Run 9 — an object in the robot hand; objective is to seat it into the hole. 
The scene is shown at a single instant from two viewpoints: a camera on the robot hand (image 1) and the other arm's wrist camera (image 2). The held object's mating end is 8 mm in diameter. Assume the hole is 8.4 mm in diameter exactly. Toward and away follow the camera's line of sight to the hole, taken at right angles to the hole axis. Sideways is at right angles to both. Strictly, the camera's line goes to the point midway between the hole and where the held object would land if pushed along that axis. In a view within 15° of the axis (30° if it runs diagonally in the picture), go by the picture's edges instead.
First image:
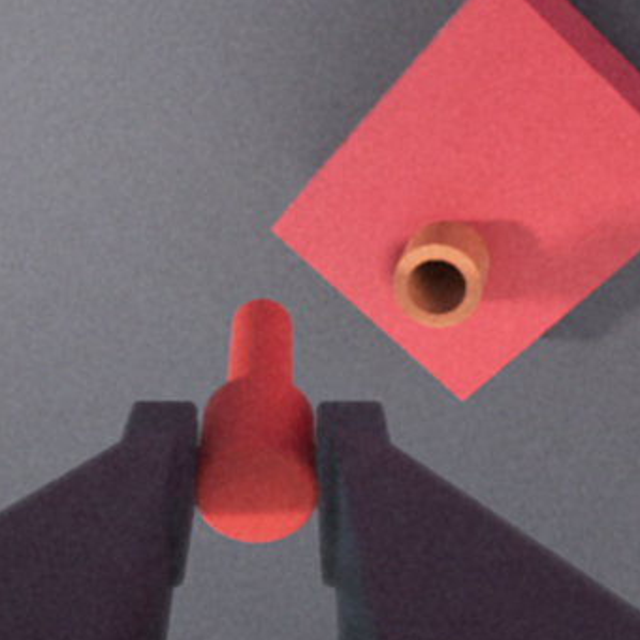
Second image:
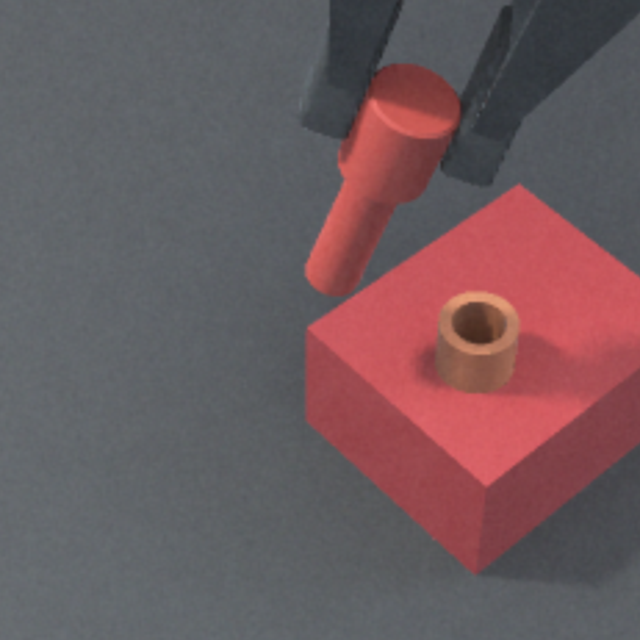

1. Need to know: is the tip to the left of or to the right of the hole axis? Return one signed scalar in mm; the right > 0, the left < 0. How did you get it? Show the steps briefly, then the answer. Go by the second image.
Tip at [332, 273], hole at [479, 322]
Gap along the axis ≈ 10.8 mm
Pushed straight in, it lands at [330, 321]
Its miss has a component of 148.2 px to the left
Scale that way ≈ 6.66 px/mm
Offset = 148.2 / 6.66 = 22.3 mm
So: -22.3
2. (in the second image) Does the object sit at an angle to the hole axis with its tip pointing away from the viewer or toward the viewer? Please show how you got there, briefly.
If it were straight, the object would be seen about 41° from end-on
It's seen about 40° from end-on
Its back end leans 41 - 40 = 1° toward the viewer, so its tip points away from the viewer
So: away
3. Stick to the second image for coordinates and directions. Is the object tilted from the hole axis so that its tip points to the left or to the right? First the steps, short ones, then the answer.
Tip at [332, 273]
30 mm back along its center line: [394, 144]
If it were straight, that would be at [336, 128]
The difference has a component of 58.9 px to the right
At about 7.41 px/mm, that's 58.9 / 7.41 = 7.9 mm
Its back end leans asin(7.9 / 30) = 15° that way, so its tip points to the left
So: left
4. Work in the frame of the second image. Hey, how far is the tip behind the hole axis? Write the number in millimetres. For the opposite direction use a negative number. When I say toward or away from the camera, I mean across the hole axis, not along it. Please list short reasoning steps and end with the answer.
The second image: tip at [332, 273], hole at [479, 322]
The first image: tip at [261, 325], hole at [436, 287]
Let g be the gap along the axis, d the offset away from the second image's camera, and s the offset to the right in the second image
s ≈ -22.2 mm
In the second image it looks 4.6 mm out along the axis: 0.64 g + 0.77 d + 0.04 s = 4.6
In the first image it looks 12.7 mm out along the axis: 0.42 g - 0.86 d - 0.3 s = 12.7
Solving: g = 10.7 mm, d = -1.8 mm
So: -1.8
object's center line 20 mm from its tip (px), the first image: [259, 400]
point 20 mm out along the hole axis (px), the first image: [412, 351]
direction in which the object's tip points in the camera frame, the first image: [0.00, -0.55, 0.83]
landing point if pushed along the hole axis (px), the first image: [283, 293]
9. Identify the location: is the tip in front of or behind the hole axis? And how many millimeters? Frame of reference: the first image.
12.0 mm behind
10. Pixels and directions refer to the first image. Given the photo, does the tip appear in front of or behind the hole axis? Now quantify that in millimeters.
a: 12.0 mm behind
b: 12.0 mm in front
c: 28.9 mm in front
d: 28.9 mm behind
a
